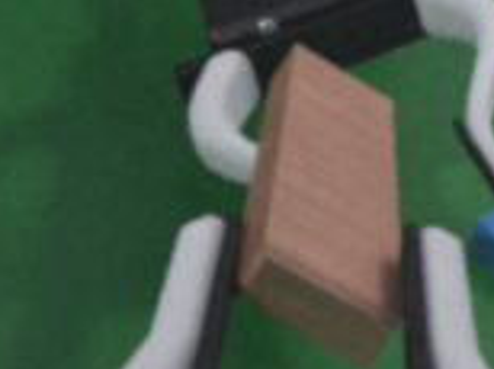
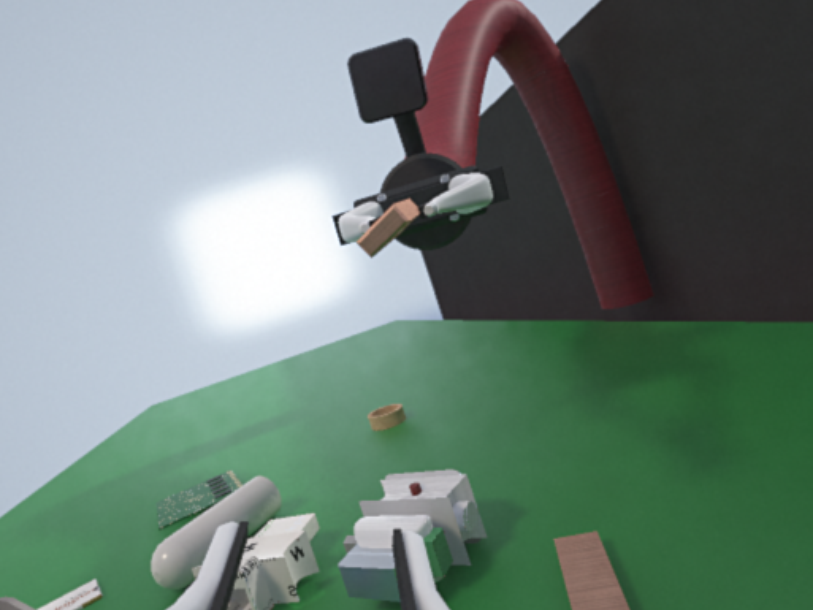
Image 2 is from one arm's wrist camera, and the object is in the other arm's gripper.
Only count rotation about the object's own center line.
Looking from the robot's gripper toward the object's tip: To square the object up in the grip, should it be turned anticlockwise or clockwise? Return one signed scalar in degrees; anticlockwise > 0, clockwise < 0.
29
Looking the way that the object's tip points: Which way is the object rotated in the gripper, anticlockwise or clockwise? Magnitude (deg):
Clockwise, 29°
